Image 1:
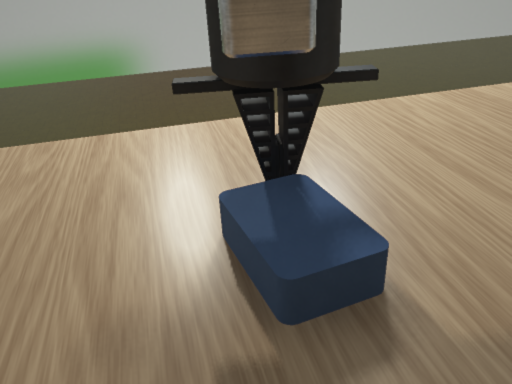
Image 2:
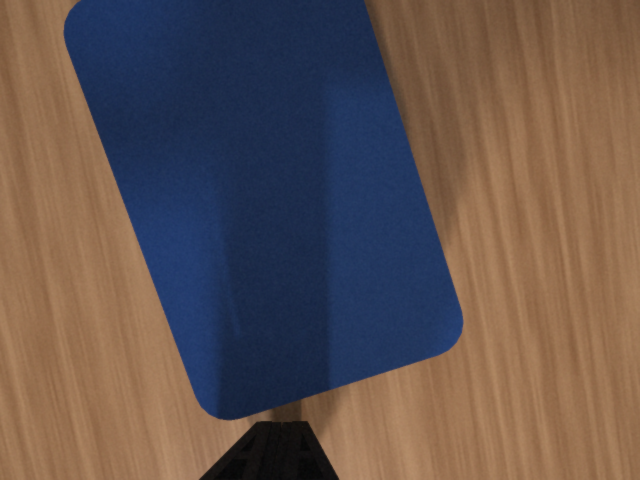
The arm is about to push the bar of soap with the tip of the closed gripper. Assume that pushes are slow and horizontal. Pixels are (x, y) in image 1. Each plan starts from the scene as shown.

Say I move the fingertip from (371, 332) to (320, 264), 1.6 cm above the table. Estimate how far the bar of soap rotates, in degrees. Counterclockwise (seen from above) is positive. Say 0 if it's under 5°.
0

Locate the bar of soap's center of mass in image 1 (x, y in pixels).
(295, 237)

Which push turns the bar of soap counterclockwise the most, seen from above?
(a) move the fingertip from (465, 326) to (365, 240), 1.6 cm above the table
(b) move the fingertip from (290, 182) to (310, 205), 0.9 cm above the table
(a)
